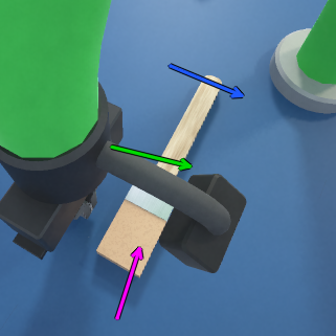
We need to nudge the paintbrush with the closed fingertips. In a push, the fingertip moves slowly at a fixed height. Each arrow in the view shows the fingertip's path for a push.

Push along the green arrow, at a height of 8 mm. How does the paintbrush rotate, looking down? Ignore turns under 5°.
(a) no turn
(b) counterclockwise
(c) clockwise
c
